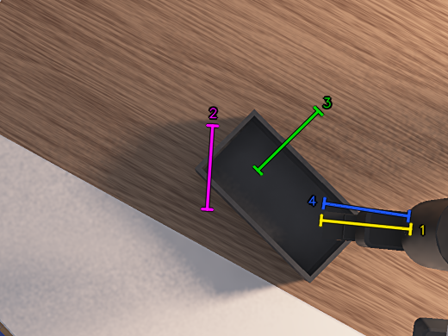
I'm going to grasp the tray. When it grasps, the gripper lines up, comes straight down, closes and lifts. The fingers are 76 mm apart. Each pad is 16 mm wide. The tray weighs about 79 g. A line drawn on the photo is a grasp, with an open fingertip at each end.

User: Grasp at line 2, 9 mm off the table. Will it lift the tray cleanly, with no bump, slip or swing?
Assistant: No
